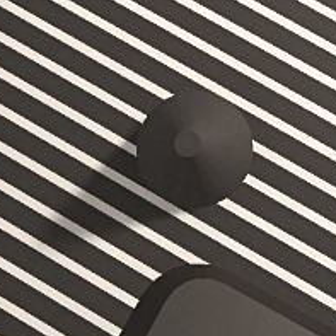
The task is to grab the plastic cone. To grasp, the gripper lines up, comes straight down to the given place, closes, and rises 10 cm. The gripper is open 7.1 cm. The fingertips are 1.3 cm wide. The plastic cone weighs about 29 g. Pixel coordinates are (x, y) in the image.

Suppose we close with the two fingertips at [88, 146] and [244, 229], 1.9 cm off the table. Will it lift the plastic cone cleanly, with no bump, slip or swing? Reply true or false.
false
